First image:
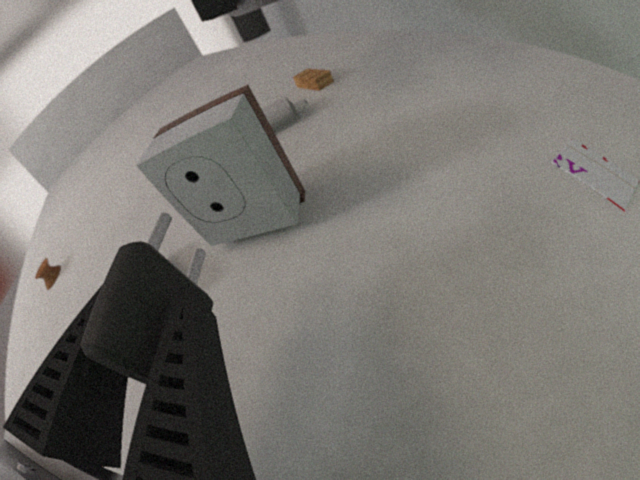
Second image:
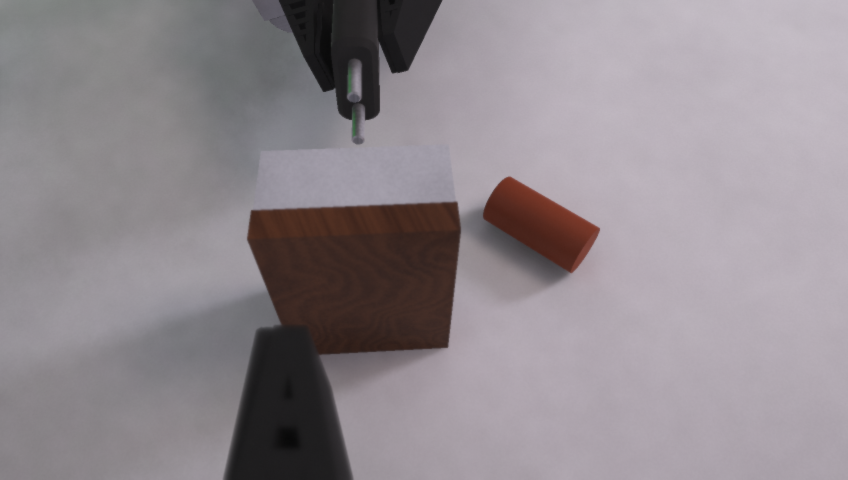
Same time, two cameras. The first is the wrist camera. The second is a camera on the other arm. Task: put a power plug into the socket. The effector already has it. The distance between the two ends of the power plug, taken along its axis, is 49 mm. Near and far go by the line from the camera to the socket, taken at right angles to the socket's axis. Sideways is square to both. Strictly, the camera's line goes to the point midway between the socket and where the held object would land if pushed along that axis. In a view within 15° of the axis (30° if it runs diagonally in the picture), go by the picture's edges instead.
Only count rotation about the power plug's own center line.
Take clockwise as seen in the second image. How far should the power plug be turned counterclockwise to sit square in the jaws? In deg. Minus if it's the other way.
17
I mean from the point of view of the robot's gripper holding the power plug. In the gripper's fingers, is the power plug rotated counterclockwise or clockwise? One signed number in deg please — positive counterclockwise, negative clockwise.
17
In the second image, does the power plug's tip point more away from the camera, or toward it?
toward
